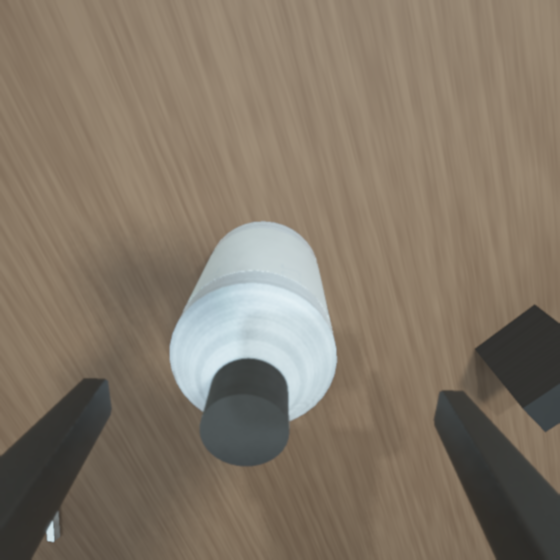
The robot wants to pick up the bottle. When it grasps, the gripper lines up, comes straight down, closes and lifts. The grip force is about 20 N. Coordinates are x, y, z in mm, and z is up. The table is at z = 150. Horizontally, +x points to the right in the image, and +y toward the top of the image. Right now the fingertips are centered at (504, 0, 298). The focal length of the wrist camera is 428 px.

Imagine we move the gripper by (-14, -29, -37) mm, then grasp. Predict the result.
It's held firmly, and lifts cleanly.

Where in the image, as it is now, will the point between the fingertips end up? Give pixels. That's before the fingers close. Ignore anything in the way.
(239, 402)

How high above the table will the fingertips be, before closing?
111 mm

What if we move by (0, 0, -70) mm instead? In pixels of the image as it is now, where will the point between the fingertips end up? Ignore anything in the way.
(277, 295)
